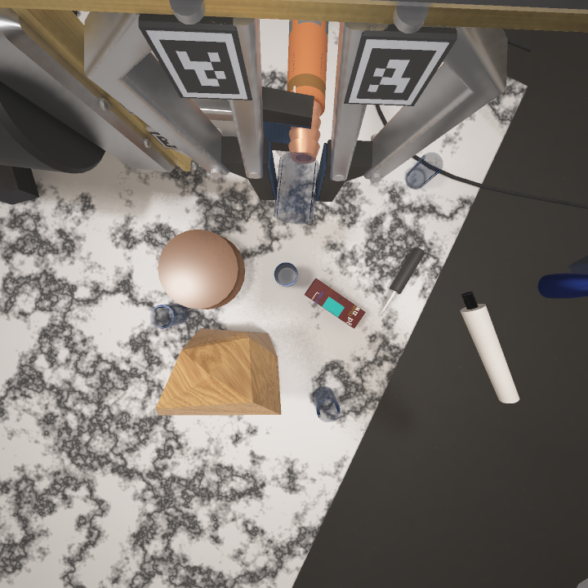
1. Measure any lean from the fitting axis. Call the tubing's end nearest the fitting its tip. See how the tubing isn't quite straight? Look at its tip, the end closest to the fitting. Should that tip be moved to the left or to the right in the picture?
Left
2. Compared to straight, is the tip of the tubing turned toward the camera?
No
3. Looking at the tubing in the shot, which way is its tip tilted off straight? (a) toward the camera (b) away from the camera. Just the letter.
b
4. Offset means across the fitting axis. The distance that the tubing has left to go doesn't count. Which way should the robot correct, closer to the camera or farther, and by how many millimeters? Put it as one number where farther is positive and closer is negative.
+6.4 mm
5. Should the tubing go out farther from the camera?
Yes
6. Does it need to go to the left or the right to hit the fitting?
right
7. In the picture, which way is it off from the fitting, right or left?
left
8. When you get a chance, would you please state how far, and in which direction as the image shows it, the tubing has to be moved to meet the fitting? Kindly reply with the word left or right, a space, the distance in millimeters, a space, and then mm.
right 2.3 mm
